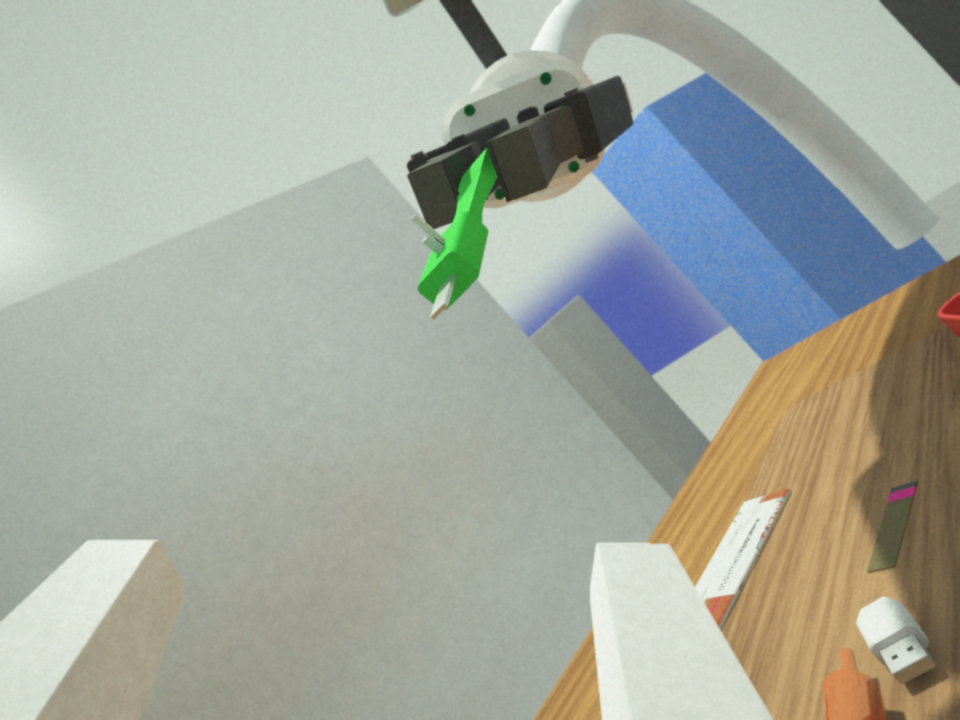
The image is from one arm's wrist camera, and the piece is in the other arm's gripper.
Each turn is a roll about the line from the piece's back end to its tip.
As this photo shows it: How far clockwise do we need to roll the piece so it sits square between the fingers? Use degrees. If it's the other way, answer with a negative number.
27
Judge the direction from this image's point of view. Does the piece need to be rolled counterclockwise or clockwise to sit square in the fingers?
Clockwise
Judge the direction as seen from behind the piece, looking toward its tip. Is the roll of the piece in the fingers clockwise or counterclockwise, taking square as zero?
Clockwise
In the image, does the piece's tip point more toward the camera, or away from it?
Toward
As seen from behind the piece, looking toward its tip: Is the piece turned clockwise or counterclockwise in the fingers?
Clockwise
